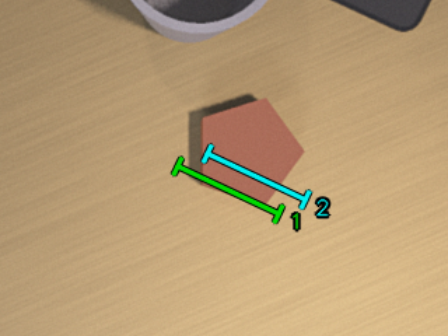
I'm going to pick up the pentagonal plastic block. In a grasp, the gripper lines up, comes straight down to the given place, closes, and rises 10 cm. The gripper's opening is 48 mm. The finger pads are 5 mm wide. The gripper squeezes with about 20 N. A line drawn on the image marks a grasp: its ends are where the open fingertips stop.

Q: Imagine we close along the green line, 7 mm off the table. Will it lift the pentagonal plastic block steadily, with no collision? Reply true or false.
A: true
